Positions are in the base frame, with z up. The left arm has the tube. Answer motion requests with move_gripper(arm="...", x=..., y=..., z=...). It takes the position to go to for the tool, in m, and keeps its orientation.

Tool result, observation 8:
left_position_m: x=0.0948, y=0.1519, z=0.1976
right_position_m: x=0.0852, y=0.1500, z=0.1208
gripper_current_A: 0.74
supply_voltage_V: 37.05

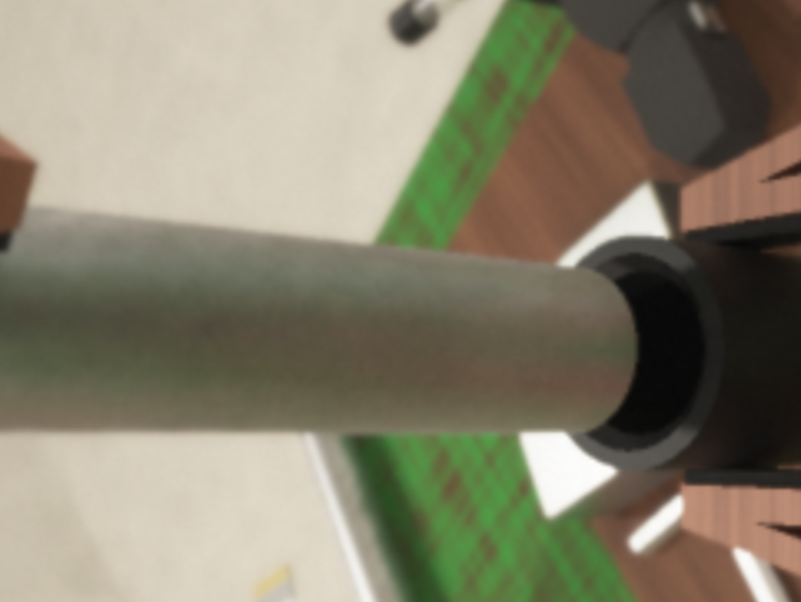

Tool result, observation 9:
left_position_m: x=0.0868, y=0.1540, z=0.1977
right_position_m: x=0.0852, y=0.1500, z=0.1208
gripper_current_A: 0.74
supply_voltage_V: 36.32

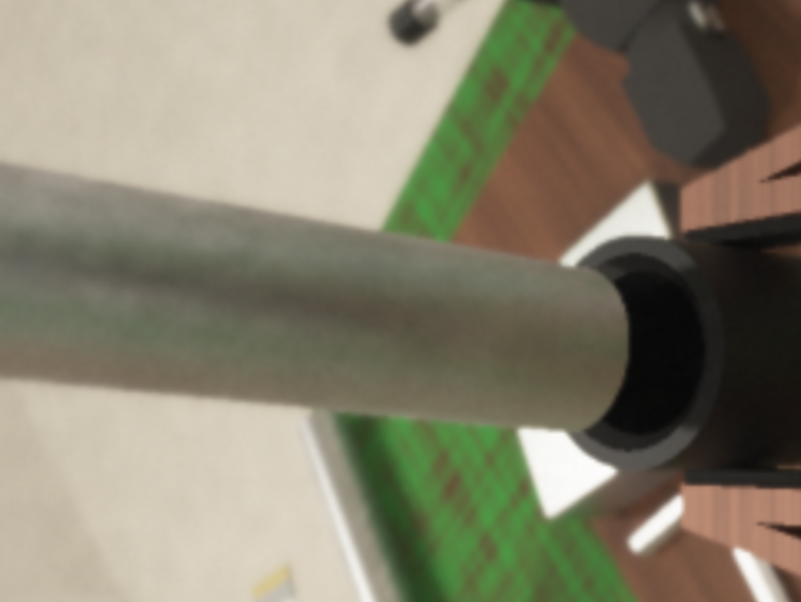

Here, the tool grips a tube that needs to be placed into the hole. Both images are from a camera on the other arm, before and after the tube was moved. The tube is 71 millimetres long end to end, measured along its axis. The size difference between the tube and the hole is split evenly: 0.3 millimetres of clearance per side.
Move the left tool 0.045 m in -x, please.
move_gripper(arm="left", x=0.0418, y=0.1540, z=0.1977)
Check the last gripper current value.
0.74 A
